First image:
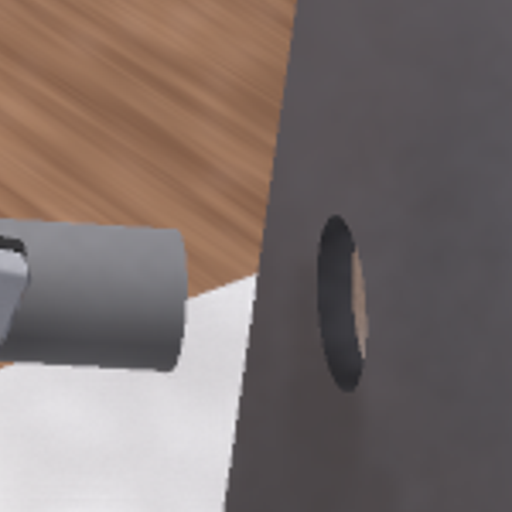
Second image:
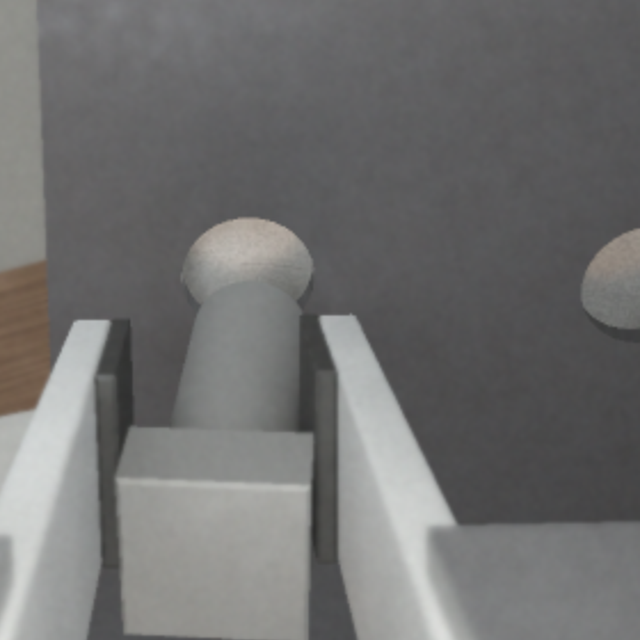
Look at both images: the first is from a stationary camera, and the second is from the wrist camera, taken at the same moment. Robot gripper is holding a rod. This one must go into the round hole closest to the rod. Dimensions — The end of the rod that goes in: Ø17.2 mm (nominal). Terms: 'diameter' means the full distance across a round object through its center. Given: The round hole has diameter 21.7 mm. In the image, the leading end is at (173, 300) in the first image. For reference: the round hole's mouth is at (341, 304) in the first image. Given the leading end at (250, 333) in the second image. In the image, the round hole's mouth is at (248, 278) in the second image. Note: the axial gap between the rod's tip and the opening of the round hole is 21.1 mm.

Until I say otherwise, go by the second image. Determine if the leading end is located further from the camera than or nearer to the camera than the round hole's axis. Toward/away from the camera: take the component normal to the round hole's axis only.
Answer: nearer

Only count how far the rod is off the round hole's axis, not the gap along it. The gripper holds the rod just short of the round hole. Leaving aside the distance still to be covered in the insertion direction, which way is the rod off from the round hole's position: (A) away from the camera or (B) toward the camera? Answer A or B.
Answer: B

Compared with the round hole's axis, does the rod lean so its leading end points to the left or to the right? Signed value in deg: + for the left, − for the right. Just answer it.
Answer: -5.6

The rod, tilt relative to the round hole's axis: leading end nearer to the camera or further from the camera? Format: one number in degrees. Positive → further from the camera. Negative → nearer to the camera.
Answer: 3.6

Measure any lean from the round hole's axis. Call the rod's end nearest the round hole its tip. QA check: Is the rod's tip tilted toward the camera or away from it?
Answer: The tip is tilted 3.6° away from the camera.

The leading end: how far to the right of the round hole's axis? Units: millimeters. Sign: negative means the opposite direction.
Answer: -0.1

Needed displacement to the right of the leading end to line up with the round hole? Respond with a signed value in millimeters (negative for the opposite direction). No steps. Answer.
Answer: 0.1

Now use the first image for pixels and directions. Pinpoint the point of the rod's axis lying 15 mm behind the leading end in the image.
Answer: (50, 292)

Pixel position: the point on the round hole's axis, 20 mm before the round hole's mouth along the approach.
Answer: (180, 312)

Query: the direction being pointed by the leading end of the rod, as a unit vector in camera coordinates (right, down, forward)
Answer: [1.00, 0.07, 0.06]

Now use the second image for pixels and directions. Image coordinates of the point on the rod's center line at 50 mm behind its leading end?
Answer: (220, 524)

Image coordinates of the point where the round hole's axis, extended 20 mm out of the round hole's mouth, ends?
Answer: (251, 339)

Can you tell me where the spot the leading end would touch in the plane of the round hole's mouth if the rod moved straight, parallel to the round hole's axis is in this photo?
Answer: (247, 268)

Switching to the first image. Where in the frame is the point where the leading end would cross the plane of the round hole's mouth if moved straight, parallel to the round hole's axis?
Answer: (342, 292)

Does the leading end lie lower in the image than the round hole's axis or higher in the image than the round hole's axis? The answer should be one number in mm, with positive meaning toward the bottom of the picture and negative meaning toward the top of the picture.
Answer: -1.4
